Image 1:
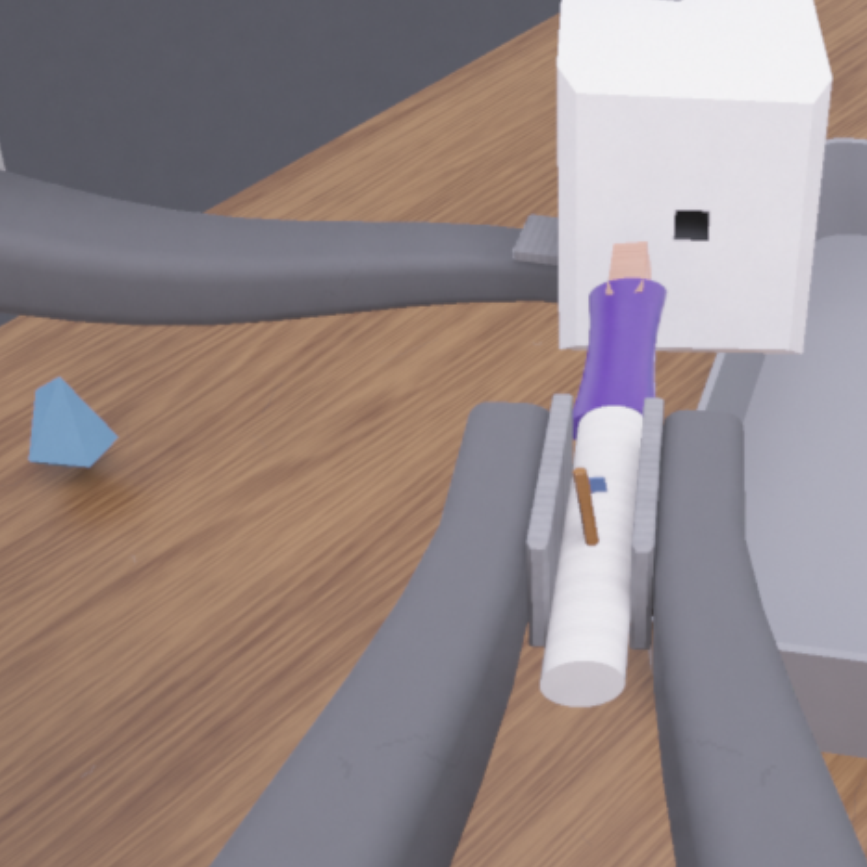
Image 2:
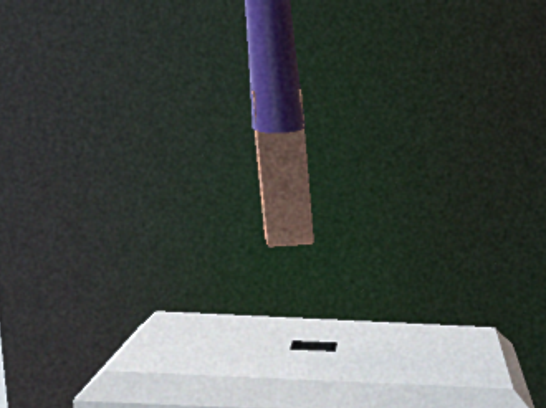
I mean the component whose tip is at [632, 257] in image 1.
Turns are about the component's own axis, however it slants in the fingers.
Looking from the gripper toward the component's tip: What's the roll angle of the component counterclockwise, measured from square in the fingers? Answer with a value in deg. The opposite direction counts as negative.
+8

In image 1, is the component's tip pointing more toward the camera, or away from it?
Away
